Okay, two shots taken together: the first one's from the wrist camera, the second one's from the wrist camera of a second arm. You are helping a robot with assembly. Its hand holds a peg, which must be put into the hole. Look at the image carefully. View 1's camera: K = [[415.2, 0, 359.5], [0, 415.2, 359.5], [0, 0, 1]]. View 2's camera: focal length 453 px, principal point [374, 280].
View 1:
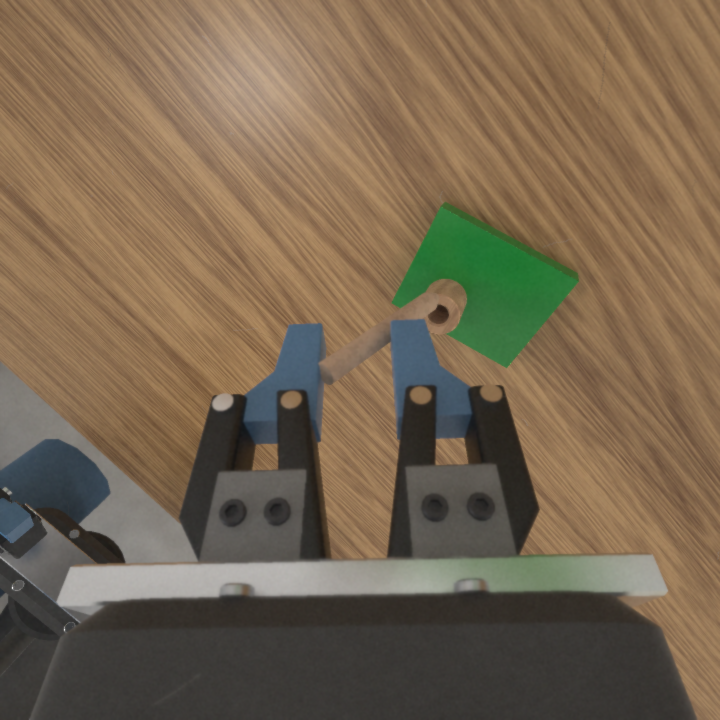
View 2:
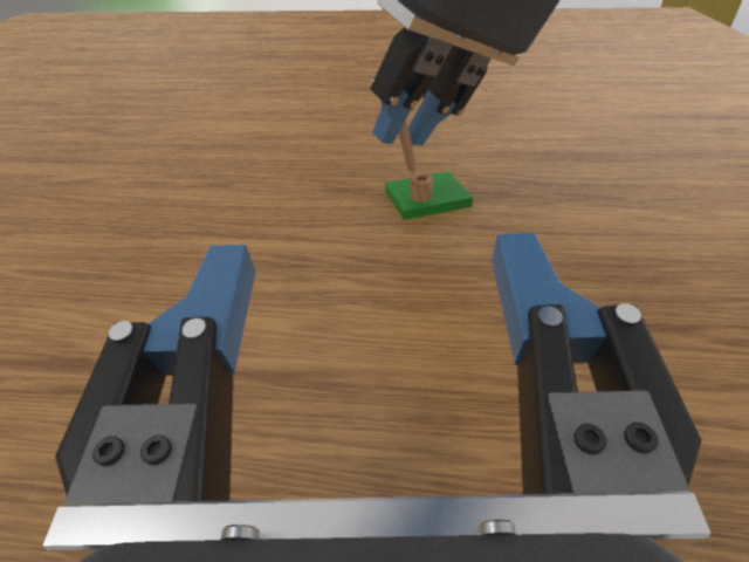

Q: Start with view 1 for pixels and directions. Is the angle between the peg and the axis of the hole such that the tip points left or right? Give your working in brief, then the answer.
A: Tip at [435, 296]
30 mm back along its center line: [371, 341]
If it were straight, that would be at [409, 343]
The difference has a component of 36.2 px left
At about 3.86 px/mm, that's 36.2 / 3.86 = 9.4 mm
Its back end leans asin(9.4 / 30) = 18° that way, so its tip points right
=> right

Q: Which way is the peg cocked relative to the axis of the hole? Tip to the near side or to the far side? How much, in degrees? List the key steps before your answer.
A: Tip at [435, 296]
30 mm back along its center line: [371, 341]
If it were straight, that would be at [409, 343]
The difference has a component of 21.0 px to the far side
At about 3.21 px/mm, that's 21.0 / 3.21 = 6.5 mm
Its back end leans asin(6.5 / 30) = 13° that way, so its tip points to the near side
=> near side, 13°

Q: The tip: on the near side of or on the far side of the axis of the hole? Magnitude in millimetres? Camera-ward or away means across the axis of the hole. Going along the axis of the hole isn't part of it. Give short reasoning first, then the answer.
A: View 1: tip at [435, 296], hole at [437, 315]
View 2: tip at [413, 171], hole at [421, 177]
Let g be the gap along the axis, d the offset away from view 1's camera, and s the offset to the right in view 1
s ≈ -3.2 mm
In view 1 it looks -4.7 mm out along the axis: 0.47 g + 0.88 d + 0.02 s = -4.7
In view 2 it looks 4.1 mm out along the axis: 0.88 g - 0.43 d + 0.21 s = 4.1
Solving: g = 2.3 mm, d = -6.5 mm
=> near side, 6.5 mm
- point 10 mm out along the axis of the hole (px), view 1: [430, 329]
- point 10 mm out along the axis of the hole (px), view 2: [422, 163]
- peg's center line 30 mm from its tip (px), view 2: [404, 135]
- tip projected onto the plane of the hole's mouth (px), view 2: [413, 174]
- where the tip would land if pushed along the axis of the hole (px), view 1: [437, 294]

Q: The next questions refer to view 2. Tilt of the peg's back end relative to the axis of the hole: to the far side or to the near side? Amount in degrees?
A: near side, 20°

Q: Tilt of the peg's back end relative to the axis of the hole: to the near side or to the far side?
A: near side
